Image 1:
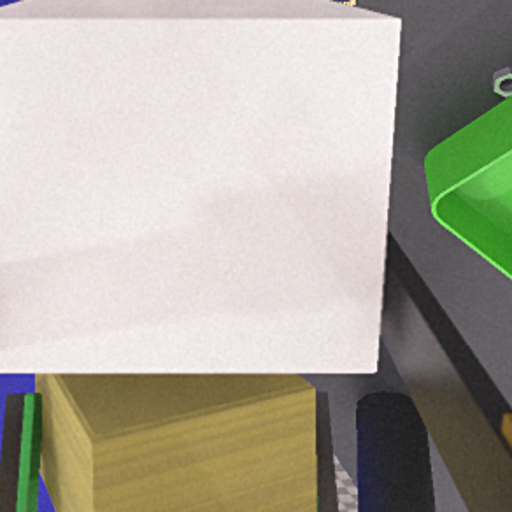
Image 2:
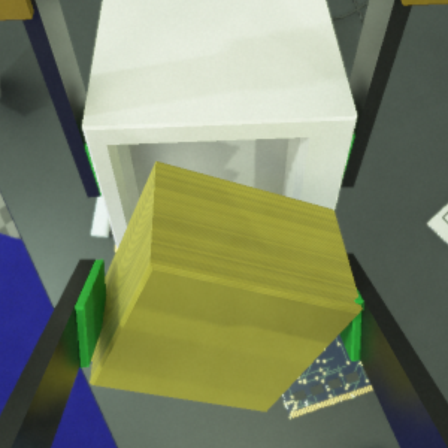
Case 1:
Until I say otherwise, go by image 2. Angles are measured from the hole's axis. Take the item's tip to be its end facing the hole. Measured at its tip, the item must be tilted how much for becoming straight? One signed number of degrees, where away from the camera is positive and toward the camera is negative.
-9.1°

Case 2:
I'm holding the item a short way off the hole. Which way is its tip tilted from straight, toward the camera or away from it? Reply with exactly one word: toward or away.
away

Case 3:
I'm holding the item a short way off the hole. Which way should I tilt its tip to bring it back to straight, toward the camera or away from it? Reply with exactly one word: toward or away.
toward

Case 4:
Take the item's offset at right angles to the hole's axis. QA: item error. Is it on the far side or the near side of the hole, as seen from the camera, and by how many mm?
Near side, 2.7 mm

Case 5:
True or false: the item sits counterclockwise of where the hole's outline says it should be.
False.

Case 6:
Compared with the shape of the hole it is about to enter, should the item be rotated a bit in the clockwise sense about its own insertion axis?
No

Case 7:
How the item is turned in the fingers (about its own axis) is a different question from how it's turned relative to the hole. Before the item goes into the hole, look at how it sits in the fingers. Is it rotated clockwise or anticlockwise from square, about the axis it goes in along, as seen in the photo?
It's rotated clockwise from square.

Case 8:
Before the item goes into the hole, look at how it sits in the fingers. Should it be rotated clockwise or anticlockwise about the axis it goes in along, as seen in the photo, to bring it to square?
It should be rotated anticlockwise.
